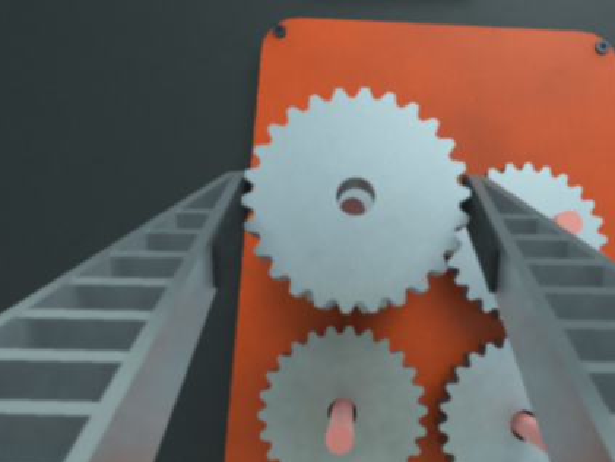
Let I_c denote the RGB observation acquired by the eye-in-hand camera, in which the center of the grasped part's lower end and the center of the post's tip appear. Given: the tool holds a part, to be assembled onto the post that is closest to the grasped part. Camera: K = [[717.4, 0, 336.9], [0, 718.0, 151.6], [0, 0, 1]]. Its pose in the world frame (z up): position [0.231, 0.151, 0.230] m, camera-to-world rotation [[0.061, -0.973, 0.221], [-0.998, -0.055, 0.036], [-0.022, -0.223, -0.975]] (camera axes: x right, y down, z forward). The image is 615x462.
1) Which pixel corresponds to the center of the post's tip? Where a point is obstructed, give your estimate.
[352, 210]
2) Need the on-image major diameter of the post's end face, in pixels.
26 px
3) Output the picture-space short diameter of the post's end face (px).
25 px
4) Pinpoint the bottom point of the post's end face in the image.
[352, 222]
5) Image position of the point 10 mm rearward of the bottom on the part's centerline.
[355, 198]
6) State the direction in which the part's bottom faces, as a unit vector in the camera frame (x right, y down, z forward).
[0.02, 0.22, 0.97]
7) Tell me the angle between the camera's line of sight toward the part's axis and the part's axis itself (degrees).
9°
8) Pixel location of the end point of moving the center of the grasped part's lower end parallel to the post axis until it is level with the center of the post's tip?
[355, 210]
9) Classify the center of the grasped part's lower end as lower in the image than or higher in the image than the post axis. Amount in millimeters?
0 mm
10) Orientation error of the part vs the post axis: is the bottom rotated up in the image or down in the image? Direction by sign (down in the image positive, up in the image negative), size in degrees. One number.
0
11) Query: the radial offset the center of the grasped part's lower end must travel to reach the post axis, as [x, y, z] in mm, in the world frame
[0.1, 0.8, 0.0]
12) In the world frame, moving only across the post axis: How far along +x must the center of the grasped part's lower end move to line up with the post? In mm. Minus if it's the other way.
0
